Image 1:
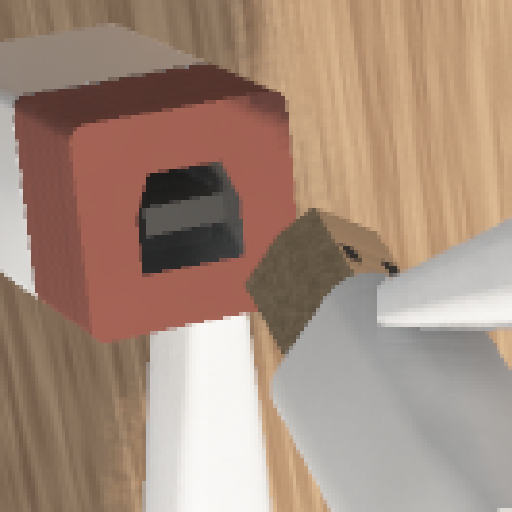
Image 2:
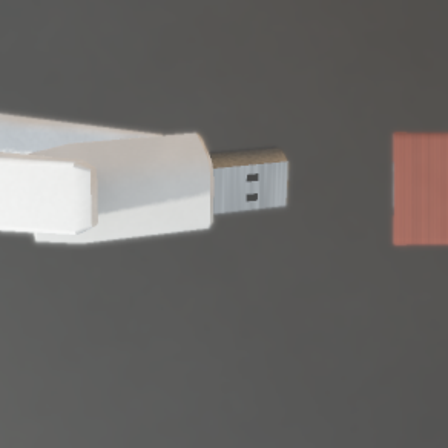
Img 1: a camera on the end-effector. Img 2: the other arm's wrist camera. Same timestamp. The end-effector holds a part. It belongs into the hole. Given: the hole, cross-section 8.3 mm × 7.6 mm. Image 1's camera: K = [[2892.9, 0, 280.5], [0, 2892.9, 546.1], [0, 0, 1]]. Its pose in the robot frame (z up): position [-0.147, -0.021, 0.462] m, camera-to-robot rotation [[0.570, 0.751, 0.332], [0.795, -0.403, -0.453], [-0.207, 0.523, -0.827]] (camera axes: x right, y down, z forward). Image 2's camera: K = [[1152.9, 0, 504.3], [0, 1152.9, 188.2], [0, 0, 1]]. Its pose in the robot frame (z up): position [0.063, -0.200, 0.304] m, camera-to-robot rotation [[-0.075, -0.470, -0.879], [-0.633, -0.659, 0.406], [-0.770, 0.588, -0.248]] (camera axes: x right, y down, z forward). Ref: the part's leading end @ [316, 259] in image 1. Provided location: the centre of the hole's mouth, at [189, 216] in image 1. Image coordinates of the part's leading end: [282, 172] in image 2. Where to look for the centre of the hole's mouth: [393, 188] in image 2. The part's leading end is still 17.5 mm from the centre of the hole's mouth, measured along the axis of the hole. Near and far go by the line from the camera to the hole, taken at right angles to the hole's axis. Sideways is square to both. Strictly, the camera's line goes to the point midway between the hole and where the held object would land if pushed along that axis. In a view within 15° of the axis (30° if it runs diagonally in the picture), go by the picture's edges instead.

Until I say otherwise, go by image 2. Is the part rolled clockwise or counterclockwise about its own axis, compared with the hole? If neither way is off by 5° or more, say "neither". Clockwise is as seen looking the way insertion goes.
clockwise

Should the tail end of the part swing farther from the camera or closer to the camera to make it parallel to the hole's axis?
farther

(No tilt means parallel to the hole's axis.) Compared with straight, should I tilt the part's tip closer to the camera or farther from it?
Closer to the camera.

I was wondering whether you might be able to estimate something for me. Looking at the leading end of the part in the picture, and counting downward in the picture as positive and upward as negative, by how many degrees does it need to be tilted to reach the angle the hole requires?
+6°
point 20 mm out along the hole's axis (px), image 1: [297, 276]
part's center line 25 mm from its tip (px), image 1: [441, 471]
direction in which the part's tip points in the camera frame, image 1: [-0.31, -0.61, 0.73]
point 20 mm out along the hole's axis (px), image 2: [265, 188]
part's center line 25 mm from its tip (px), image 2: [117, 189]
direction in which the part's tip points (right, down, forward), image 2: [0.90, -0.11, 0.42]
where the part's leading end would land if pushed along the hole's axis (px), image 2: [393, 172]
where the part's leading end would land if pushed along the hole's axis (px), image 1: [221, 208]
